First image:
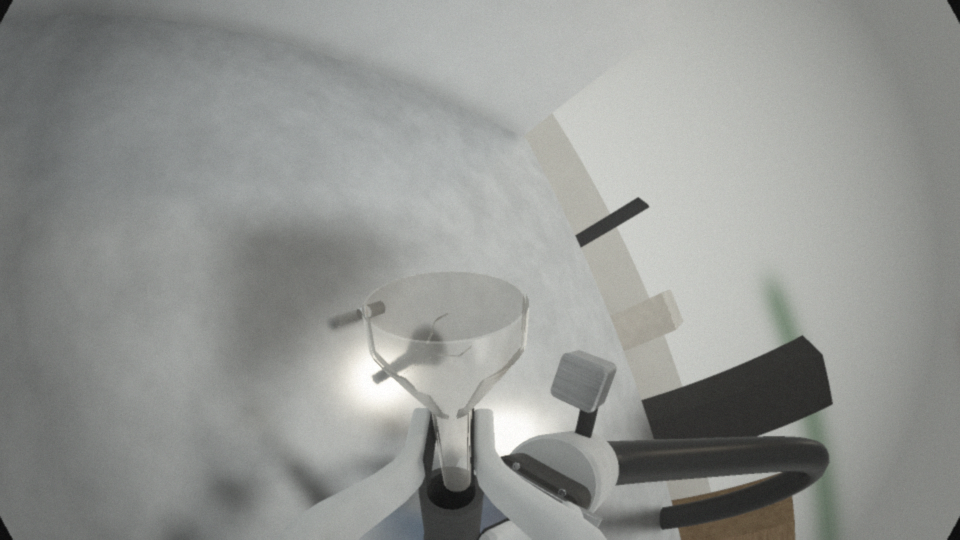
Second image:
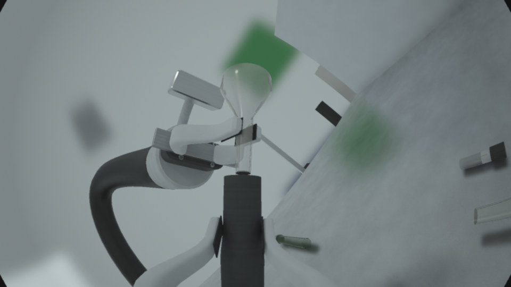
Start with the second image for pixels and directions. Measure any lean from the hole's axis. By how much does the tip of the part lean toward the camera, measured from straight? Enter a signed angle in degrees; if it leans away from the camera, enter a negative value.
4°

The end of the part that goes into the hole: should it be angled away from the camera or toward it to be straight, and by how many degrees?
Away from the camera, 4°

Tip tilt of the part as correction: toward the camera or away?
As correction, the tip should be tilted 4° away from the camera.

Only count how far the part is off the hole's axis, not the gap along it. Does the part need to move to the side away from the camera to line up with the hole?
Yes

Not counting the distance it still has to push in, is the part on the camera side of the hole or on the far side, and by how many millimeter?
On the camera side, 3 mm.
